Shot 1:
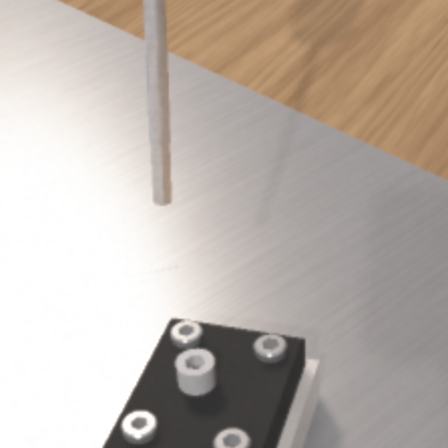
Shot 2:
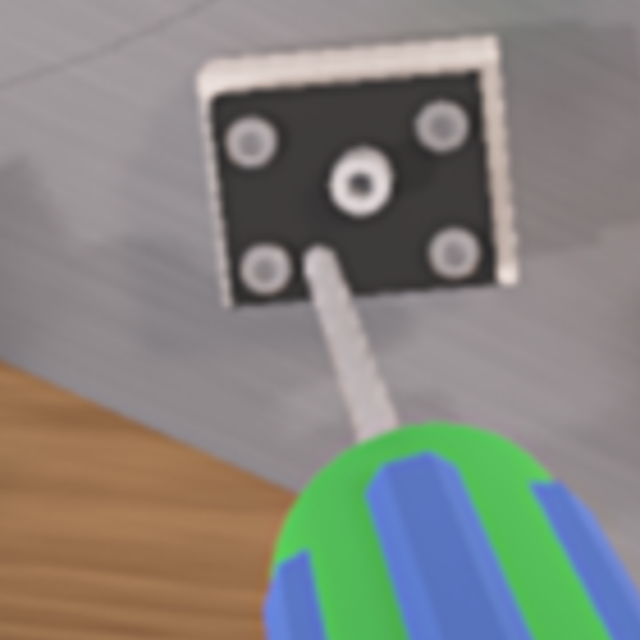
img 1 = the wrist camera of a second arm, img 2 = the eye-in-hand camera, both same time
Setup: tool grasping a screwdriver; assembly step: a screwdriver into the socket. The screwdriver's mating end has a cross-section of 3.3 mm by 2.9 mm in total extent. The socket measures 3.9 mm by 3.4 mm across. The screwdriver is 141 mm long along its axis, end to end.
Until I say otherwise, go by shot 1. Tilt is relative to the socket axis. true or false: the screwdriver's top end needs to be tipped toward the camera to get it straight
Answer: true

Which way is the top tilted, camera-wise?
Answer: Away from the camera.

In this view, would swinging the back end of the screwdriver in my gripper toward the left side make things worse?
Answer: No

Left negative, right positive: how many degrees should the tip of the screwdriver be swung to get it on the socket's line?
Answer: 4°

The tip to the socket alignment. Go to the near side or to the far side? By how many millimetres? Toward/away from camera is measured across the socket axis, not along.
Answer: Far side, 1 mm

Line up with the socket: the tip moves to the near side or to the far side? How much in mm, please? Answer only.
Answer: Far side, 1 mm

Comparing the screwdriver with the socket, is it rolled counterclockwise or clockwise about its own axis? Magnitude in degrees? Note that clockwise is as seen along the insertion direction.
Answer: Hard to tell from this view: somewhere between 25° clockwise and 13° counterclockwise. A closer look or another angle would help.

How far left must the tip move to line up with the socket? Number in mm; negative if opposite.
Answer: -2

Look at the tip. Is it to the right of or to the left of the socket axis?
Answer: Left
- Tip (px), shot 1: x=162, y=202
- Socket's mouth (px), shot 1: x=195, y=361
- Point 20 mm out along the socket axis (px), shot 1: x=185, y=276
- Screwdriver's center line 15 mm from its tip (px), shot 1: x=158, y=111
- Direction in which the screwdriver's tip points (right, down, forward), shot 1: [-0.01, 0.90, 0.43]
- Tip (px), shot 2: x=318, y=261
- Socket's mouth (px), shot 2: x=360, y=185
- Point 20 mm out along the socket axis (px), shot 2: x=346, y=232
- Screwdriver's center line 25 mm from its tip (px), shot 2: x=345, y=338
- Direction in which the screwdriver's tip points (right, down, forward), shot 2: [-0.20, -0.14, 0.97]
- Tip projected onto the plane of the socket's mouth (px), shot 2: x=347, y=173
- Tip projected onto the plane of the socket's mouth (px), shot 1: x=183, y=365
